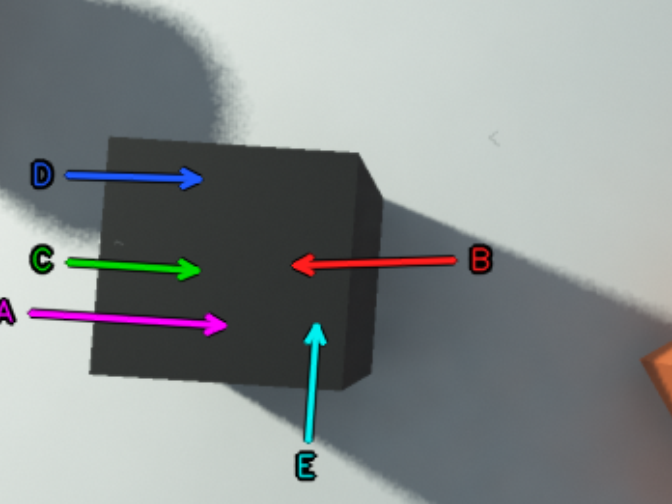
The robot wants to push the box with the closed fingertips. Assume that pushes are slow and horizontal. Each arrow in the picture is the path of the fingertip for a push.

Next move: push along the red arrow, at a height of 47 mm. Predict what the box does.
It slides along with almost no turn.
